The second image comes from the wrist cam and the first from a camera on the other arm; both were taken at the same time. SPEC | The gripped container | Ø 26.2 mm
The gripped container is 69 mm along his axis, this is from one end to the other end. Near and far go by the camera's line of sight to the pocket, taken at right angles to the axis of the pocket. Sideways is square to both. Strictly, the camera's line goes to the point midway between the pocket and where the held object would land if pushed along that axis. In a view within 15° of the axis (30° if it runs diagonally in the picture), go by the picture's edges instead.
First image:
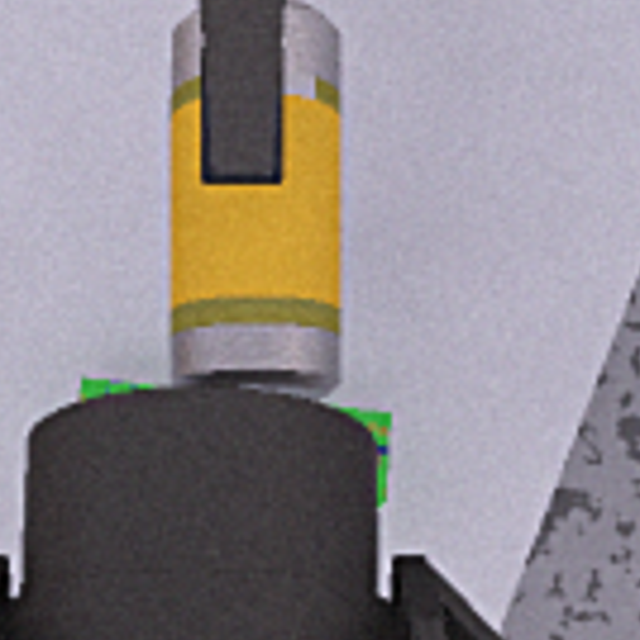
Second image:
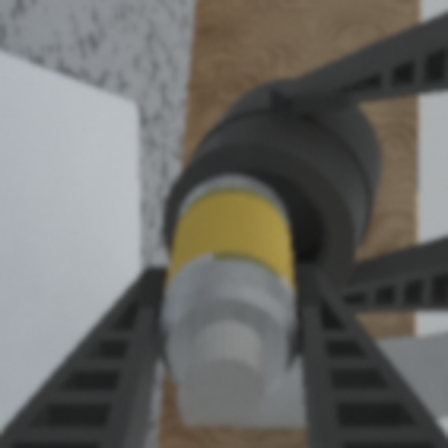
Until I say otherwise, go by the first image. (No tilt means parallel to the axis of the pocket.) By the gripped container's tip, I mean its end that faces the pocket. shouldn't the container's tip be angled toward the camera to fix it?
yes
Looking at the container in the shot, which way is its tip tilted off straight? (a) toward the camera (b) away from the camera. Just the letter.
b
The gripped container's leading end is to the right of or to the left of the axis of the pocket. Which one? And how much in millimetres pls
8.0 mm right
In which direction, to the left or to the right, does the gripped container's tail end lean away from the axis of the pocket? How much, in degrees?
0 degrees
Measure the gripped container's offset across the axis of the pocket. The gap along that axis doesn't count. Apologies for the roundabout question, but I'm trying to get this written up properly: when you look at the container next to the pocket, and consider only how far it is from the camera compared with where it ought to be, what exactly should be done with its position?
Move it closer to the camera
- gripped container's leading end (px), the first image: (255, 395)
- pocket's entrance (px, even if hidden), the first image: (202, 447)
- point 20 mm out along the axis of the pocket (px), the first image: (203, 323)
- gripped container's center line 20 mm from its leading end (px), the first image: (255, 266)
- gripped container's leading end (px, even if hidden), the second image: (233, 223)
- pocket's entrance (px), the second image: (256, 238)
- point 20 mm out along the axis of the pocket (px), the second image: (238, 273)
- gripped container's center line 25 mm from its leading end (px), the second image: (231, 271)
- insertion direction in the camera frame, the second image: [0.22, -0.44, 0.87]
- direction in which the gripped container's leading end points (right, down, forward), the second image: [0.00, -0.46, 0.89]
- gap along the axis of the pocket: 9.7 mm
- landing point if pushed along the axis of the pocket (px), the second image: (242, 208)
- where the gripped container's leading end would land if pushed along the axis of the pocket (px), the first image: (255, 455)
